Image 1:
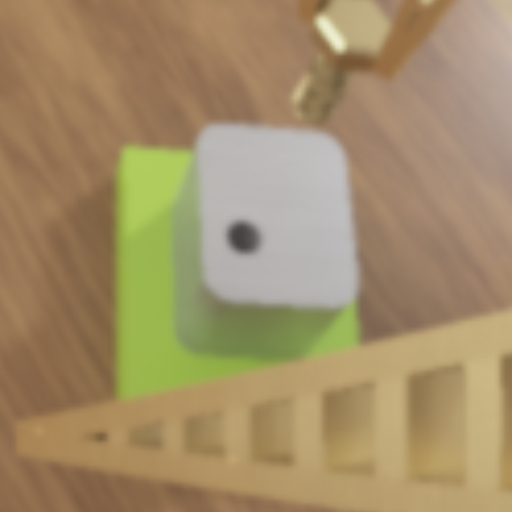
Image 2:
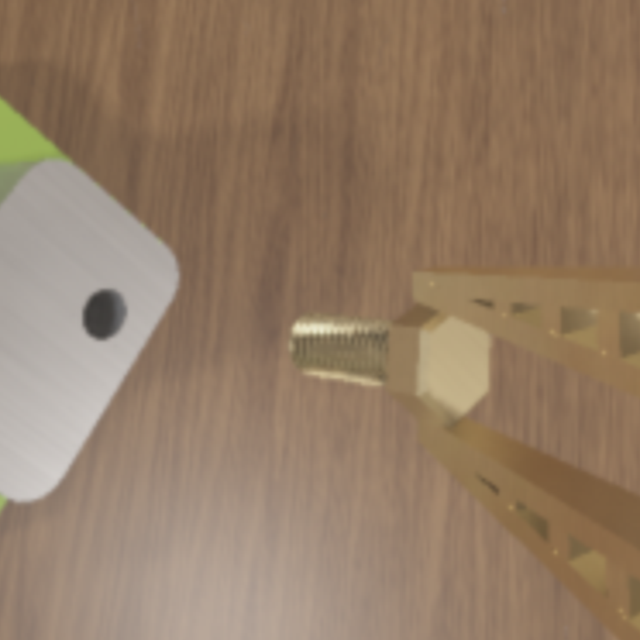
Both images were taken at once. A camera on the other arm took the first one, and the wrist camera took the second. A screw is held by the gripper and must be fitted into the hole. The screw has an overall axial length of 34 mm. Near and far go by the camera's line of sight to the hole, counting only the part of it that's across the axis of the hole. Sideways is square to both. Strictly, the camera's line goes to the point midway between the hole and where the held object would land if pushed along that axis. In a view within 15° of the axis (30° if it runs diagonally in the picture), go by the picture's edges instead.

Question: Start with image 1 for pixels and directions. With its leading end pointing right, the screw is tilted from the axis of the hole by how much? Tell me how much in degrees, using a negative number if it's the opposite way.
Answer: 0
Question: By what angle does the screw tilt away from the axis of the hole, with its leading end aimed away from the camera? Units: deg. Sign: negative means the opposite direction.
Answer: 0
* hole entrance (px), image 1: [244, 237]
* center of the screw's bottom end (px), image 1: [312, 107]
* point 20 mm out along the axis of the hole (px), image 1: [262, 204]
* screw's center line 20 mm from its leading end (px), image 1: [338, 59]
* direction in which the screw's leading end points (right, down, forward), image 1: [-0.05, 0.42, 0.91]
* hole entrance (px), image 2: [104, 314]
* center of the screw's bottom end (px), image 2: [308, 342]
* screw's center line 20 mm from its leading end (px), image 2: [392, 353]
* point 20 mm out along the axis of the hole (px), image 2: [155, 320]
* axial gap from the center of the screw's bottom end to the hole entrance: 67.8 mm
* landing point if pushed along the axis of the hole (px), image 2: [104, 314]
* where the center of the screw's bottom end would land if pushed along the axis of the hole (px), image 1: [243, 237]
